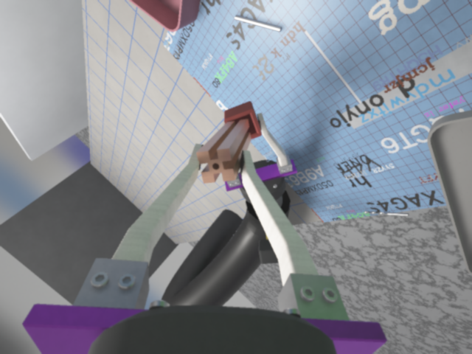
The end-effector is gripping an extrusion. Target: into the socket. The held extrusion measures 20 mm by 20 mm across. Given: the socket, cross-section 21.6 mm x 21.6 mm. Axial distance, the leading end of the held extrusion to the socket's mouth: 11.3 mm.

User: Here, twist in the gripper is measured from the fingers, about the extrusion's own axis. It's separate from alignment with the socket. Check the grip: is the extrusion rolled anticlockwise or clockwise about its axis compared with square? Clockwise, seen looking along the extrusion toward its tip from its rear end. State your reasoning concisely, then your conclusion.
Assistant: Across its tip, its midline runs from (229, 132) to (249, 129)
Square in the fingers, that would run from (229, 128) to (249, 133)
So it's rolled about 20° anticlockwise
=> Anticlockwise

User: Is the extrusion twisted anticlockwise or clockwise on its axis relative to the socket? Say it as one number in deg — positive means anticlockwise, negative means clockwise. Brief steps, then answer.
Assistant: Across its tip, its midline runs from (229, 132) to (249, 129)
Matched to the socket, that would run from (229, 134) to (249, 127)
So it's rolled about 10° clockwise
=> -10

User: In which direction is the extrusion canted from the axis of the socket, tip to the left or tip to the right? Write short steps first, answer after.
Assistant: Tip at (239, 131)
50 mm back along its center line: (230, 144)
If it were straight, that would be at (241, 158)
The difference has a component of 9.9 px to the left
At about 1.28 px/mm, that's 9.9 / 1.28 = 7.7 mm
Its rear end leans asin(7.7 / 50) = 9° that way, so its tip points to the right
=> Right

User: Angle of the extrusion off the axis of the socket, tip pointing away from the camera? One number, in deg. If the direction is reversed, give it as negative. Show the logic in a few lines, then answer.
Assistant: Tip at (239, 131)
50 mm back along its center line: (230, 144)
If it were straight, that would be at (241, 158)
The difference has a component of 13.7 px nearer to the camera
At about 1.11 px/mm, that's 13.7 / 1.11 = 12.3 mm
Its rear end leans asin(12.3 / 50) = 14° that way, so its tip points further from the camera
=> 14

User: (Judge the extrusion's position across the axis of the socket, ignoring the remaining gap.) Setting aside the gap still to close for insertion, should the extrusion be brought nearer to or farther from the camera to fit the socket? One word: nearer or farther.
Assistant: farther

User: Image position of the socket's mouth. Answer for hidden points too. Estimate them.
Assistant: (243, 127)

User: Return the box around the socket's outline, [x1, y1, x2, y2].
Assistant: [229, 114, 257, 140]

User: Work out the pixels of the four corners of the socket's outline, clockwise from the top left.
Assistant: (229, 122), (250, 114), (257, 133), (237, 140)

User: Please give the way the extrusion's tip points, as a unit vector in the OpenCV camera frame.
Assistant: [0.15, -0.38, 0.91]

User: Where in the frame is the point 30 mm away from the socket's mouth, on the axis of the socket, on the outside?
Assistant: (245, 142)

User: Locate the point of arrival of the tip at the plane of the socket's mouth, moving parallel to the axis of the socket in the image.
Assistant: (238, 126)
